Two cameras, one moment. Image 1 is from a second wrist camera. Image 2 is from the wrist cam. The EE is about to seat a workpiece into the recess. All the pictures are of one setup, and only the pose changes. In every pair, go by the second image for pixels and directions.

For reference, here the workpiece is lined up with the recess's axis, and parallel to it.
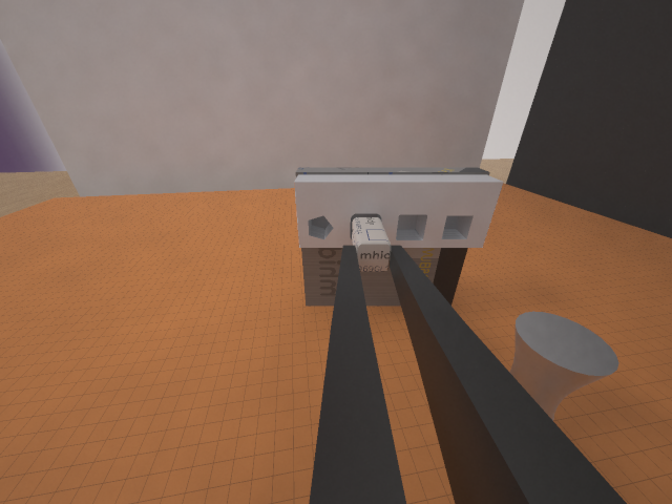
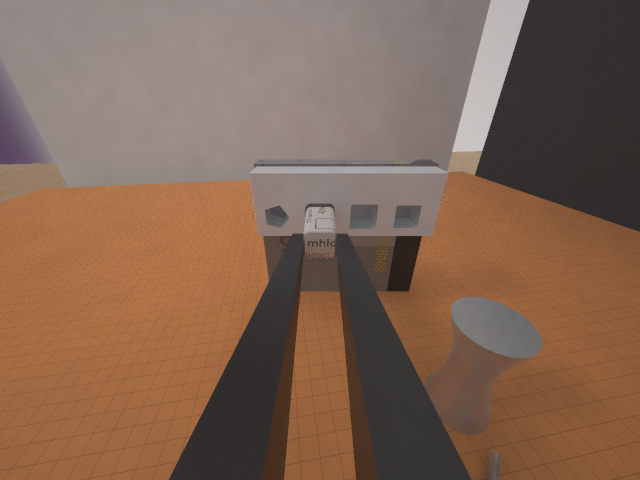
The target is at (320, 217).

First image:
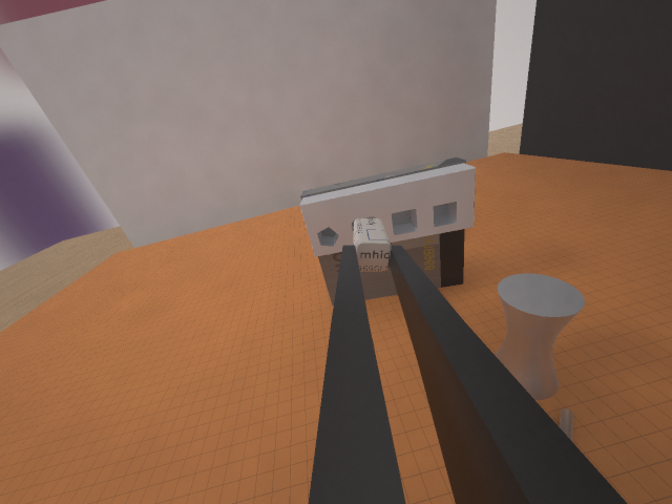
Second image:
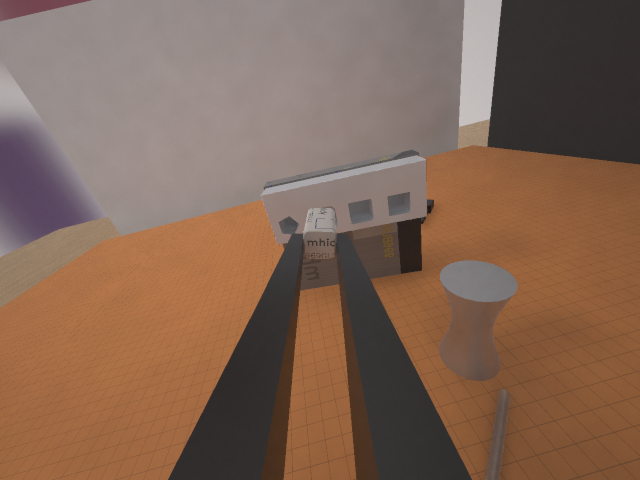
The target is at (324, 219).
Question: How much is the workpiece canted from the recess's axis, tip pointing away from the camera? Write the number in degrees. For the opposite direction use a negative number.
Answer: +1
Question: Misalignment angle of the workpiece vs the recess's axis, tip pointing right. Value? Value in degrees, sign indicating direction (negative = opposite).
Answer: +1
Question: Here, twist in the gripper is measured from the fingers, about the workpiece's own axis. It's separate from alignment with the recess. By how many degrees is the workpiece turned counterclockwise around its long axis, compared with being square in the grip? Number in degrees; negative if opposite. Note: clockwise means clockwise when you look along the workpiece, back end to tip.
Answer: 0
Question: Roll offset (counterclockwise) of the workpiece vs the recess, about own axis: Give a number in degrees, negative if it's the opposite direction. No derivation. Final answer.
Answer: -12
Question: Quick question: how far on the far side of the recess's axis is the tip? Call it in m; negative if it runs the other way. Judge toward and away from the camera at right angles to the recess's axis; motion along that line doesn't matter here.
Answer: -0.0120

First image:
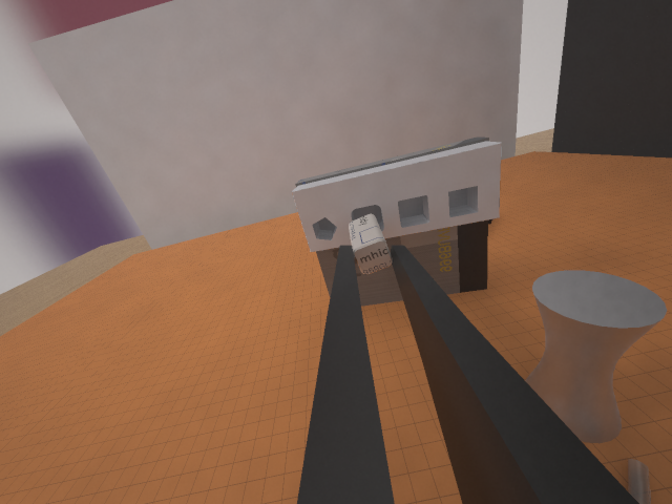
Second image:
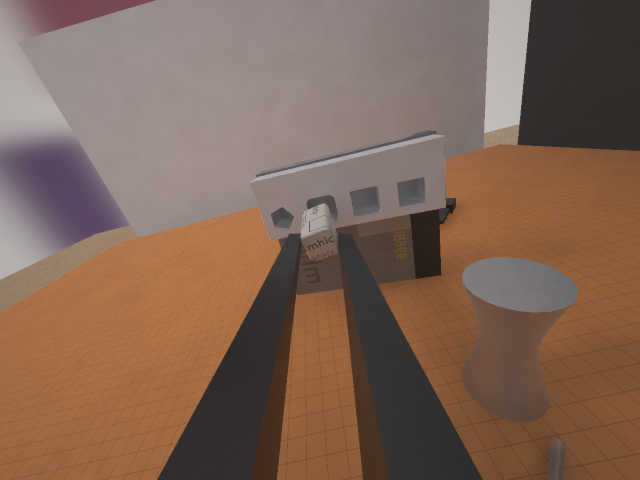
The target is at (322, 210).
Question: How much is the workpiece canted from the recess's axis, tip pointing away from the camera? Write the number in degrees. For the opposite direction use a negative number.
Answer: -2
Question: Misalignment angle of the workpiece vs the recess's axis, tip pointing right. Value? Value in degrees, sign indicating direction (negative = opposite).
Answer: -7
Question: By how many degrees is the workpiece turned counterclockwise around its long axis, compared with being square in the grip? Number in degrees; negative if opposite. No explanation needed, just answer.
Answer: +24
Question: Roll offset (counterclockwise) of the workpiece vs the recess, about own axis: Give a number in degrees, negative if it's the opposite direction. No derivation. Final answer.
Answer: +10
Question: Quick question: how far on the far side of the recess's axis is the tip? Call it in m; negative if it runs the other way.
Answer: +0.0032
